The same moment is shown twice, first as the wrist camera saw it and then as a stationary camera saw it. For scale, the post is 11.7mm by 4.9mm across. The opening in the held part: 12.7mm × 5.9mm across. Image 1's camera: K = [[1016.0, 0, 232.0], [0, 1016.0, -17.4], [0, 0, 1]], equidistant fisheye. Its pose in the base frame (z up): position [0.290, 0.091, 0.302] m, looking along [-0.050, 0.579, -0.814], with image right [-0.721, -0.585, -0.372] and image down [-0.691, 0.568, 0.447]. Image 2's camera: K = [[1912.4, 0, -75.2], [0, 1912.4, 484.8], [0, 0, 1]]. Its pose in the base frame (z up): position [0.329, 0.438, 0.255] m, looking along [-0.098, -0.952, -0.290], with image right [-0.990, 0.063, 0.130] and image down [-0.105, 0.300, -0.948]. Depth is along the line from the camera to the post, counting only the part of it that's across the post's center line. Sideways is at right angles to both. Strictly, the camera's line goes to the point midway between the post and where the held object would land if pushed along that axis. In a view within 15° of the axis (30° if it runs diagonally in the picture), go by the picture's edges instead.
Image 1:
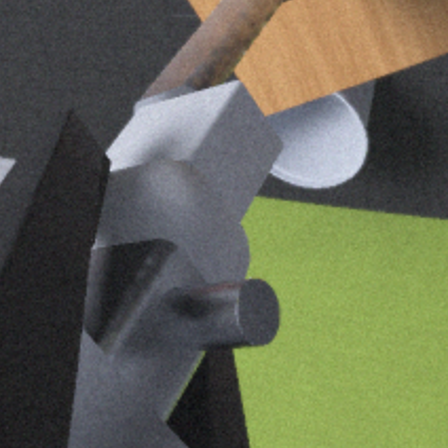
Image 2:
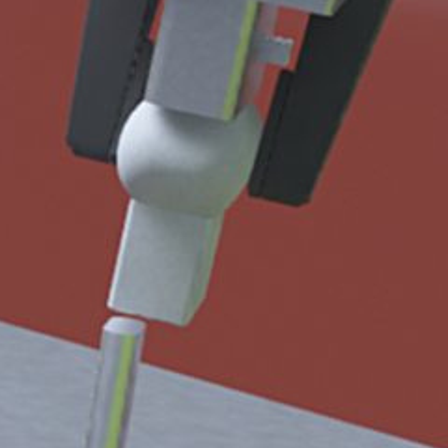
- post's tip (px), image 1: [168, 108]
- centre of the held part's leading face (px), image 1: [210, 126]
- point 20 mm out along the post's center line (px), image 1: [98, 198]
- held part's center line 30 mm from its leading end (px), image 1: [97, 294]
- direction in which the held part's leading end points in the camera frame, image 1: [0.40, -0.52, 0.76]
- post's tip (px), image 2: [124, 326]
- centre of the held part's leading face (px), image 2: [157, 303]
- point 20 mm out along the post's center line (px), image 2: [148, 181]
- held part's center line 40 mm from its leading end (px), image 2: [221, 16]
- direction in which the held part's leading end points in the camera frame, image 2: [-0.17, 0.91, 0.37]
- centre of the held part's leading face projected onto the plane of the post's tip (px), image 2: [153, 322]
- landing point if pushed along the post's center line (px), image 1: [218, 115]
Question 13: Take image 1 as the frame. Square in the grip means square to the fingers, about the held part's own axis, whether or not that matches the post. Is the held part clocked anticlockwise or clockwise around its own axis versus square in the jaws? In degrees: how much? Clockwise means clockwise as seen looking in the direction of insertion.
anticlockwise, 1°
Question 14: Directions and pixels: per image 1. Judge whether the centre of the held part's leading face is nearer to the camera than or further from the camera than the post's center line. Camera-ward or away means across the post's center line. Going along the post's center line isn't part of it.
nearer
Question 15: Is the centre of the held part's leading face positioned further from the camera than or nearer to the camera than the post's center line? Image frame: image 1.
nearer
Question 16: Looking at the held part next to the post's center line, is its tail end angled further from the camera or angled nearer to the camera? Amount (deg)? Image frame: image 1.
further, 5°
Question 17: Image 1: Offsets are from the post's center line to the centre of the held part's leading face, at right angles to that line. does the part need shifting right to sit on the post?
no
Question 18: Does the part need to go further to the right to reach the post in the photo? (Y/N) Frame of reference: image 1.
N
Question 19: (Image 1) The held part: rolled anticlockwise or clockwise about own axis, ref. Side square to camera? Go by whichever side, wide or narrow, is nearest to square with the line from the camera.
clockwise
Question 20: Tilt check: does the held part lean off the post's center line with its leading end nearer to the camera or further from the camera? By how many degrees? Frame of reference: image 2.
further, 5°
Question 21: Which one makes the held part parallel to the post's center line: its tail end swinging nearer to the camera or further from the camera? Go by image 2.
further
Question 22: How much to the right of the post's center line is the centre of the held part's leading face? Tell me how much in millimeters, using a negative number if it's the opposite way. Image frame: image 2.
3.9
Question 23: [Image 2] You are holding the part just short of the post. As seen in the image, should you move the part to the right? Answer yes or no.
No
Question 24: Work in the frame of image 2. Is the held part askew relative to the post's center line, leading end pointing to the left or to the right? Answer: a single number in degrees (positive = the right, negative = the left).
-3
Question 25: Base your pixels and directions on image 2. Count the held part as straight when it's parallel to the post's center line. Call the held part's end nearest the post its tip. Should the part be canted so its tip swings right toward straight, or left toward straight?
Right
